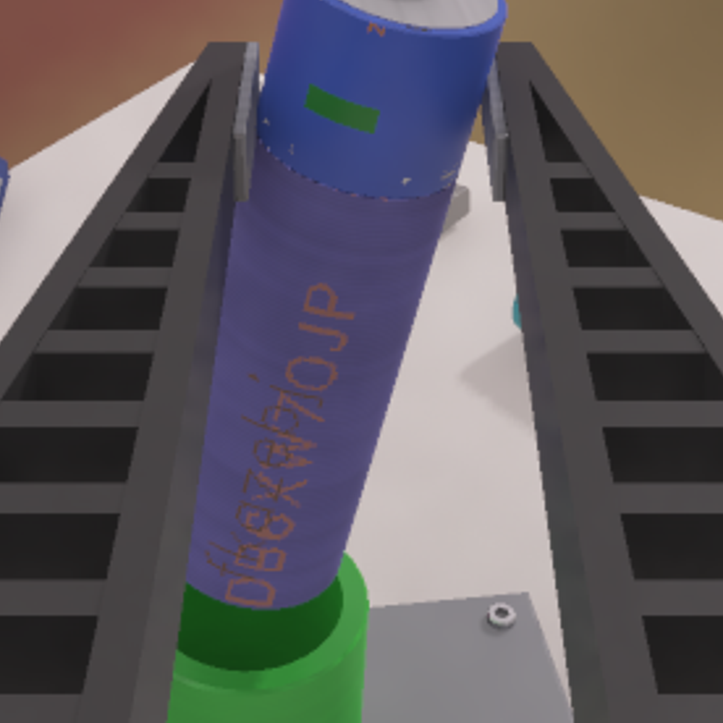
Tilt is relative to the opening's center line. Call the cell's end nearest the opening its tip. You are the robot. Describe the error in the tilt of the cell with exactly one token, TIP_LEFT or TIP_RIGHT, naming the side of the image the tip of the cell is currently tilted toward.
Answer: TIP_LEFT

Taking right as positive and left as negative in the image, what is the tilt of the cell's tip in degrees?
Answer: -10.6°
